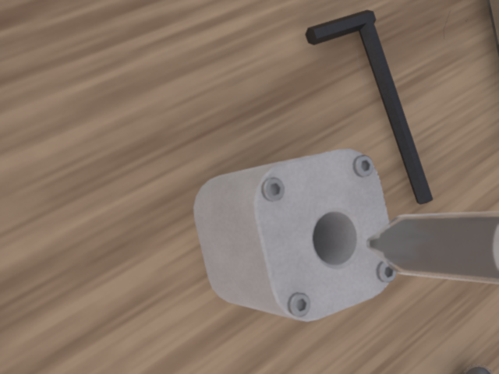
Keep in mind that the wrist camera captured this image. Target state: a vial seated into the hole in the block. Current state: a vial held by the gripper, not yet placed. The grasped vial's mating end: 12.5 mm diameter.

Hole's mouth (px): (337, 238)
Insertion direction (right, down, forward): [-0.46, 0.07, 0.89]
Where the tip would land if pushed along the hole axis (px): (336, 242)
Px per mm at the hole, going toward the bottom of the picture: 4.1
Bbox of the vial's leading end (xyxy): [366, 236, 377, 250]
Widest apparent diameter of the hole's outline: 54 px
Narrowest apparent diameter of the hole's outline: 44 px
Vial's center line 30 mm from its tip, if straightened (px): (479, 246)
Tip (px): (371, 243)
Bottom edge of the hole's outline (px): (337, 265)

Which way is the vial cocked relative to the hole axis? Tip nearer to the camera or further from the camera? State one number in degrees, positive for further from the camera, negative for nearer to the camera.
+1
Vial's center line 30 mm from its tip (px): (477, 246)
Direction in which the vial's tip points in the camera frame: [-0.45, 0.07, 0.89]
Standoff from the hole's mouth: 13.5 mm
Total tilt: 1 deg
